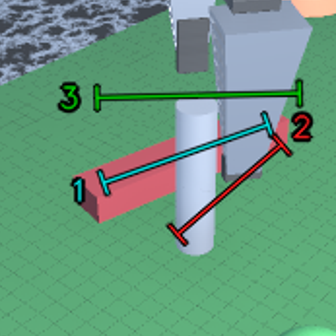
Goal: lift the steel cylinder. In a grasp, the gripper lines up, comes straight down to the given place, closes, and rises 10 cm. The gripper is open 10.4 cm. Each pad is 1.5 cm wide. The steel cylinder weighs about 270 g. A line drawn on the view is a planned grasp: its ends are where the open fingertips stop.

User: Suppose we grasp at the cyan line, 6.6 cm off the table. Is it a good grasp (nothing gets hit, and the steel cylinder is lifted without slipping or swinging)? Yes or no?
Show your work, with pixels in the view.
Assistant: Open fingertips: (103, 182) and (267, 124)
Way in: clear.
The fingers overlap it by 2.6 cm from their tips.
Width at the pads: 2.2 cm
Once gripped, the pads press on it head-on.
Weight: about 270 g
Center of mass: (195, 178), 0.3 cm horizontally from the middle of where it's gripped
The pads can hold that.
Answer: Yes
